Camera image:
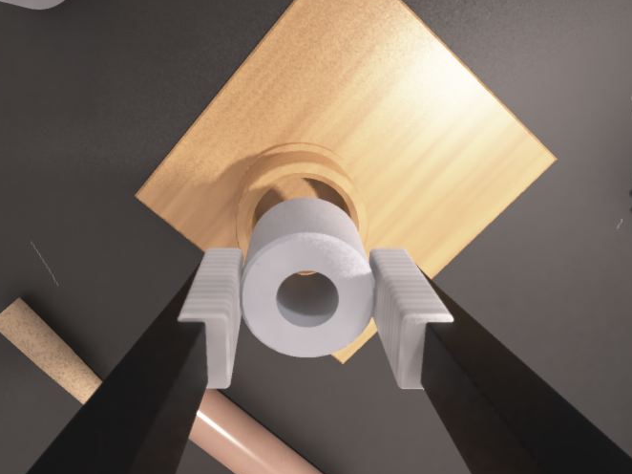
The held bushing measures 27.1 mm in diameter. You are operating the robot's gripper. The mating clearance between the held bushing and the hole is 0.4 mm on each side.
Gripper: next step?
It's lined up and straight, so push it straight in.
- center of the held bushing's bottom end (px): [305, 251]
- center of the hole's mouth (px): [301, 228]
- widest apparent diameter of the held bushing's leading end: 112 px
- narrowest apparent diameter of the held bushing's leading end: 104 px
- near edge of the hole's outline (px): [295, 179]
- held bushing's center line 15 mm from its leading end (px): [306, 276]
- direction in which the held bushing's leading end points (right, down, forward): [0.03, -0.33, 0.94]
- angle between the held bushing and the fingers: 2°
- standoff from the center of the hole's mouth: 19.2 mm
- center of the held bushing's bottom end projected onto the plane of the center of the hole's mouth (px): [301, 228]
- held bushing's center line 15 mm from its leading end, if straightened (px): [308, 274]
